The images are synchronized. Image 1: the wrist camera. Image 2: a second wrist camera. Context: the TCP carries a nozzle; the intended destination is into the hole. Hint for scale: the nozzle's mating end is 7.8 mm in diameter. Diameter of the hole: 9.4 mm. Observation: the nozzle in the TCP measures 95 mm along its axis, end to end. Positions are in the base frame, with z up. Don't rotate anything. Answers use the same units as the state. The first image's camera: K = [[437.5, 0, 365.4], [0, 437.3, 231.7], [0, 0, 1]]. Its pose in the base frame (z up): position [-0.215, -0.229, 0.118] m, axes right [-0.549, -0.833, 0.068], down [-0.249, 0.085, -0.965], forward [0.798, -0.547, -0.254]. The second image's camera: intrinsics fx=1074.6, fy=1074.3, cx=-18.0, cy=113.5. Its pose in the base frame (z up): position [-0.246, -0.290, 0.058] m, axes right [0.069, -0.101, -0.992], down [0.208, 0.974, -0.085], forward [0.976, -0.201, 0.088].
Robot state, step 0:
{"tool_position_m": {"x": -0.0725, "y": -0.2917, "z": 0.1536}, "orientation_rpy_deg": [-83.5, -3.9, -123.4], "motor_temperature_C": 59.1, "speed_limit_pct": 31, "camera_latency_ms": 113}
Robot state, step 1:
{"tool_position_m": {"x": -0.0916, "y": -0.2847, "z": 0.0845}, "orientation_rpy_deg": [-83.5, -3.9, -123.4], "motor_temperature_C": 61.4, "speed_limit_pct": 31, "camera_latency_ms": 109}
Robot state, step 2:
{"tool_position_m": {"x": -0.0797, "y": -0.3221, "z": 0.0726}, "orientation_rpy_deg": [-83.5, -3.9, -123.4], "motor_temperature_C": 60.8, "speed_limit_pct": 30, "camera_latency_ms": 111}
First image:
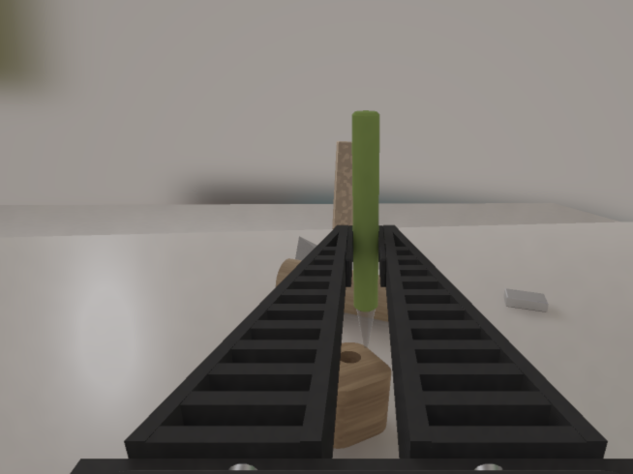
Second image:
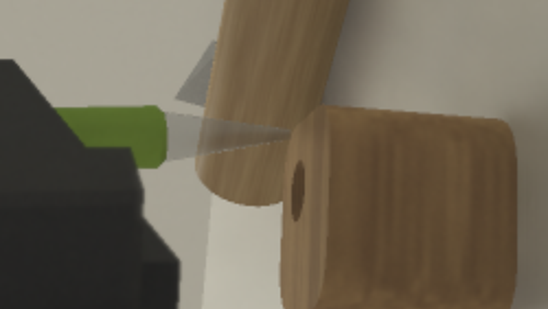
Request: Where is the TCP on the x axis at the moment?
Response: -0.0797 m
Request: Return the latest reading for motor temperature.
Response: 60.8 C
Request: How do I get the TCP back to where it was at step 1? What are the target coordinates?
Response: {"x": -0.0916, "y": -0.2847, "z": 0.0845}
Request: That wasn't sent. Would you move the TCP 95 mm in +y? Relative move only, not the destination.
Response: {"x": 0.0000, "y": 0.0950, "z": 0.0000}
